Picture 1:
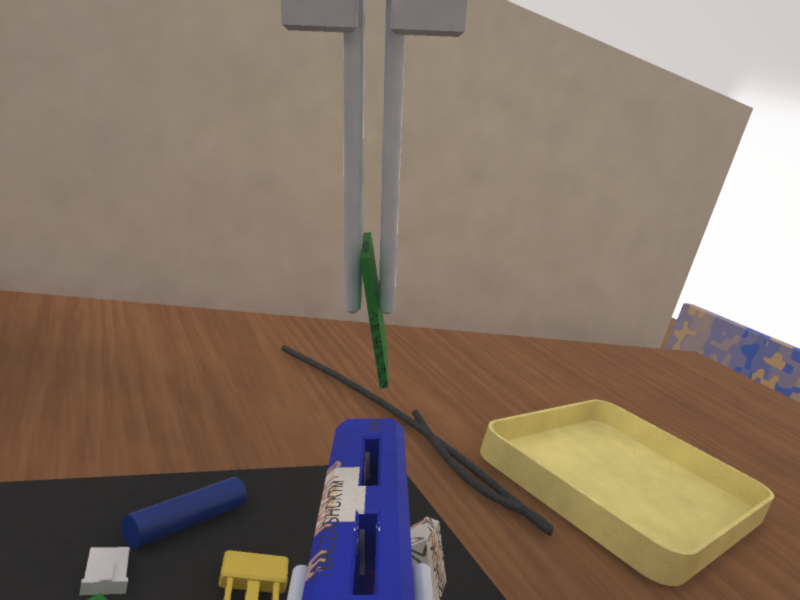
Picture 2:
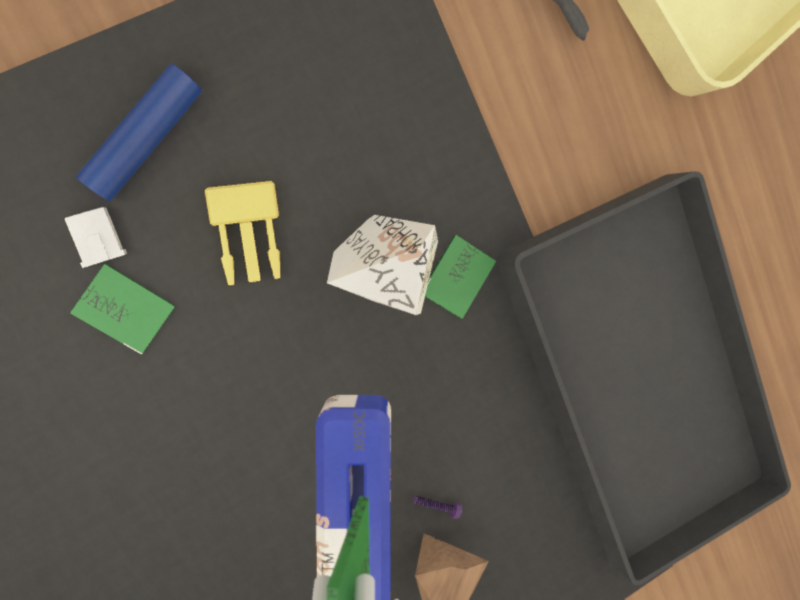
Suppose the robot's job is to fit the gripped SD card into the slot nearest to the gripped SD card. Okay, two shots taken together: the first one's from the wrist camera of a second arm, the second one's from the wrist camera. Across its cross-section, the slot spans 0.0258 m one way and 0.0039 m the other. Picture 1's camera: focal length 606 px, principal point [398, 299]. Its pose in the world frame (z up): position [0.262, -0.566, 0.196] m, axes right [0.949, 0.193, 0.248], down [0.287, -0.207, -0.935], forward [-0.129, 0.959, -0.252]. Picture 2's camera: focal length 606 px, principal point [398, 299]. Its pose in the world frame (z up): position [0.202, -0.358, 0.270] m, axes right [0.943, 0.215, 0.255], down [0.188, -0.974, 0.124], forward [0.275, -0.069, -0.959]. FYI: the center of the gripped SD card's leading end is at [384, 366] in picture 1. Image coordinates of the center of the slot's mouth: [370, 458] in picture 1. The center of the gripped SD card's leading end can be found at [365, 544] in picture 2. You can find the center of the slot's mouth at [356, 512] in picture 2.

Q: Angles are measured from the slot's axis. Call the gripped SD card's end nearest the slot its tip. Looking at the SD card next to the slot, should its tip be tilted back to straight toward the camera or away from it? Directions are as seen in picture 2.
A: Its tip should be tilted back away from the camera.

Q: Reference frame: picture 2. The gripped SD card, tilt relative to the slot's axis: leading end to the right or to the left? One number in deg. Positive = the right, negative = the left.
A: 6

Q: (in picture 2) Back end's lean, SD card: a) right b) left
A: b

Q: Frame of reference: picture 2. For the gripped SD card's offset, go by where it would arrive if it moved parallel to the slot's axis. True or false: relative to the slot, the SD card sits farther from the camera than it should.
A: False

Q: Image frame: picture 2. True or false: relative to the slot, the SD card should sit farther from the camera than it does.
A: True

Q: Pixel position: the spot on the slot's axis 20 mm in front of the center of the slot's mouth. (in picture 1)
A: [370, 384]

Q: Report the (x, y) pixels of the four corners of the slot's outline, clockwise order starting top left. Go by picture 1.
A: [365, 436], [379, 436], [377, 484], [361, 484]

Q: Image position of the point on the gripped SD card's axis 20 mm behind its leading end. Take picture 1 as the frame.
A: [372, 291]

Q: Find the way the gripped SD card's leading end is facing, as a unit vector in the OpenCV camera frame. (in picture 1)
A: [0.13, 0.94, 0.33]

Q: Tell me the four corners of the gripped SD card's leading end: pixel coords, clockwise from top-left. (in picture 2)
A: [359, 495], [369, 496], [370, 591], [361, 590]

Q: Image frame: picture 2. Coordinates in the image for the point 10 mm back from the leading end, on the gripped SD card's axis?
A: [356, 571]

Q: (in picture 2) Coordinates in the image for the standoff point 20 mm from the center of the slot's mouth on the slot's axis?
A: [350, 548]

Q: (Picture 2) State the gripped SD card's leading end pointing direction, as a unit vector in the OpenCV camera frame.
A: [0.12, -0.19, 0.97]

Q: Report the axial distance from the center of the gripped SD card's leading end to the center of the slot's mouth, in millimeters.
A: 23.6 mm

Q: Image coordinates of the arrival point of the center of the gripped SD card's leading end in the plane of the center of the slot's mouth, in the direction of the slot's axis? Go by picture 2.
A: [369, 502]

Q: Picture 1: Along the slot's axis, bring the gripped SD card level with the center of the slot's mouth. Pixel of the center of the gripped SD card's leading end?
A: [384, 453]
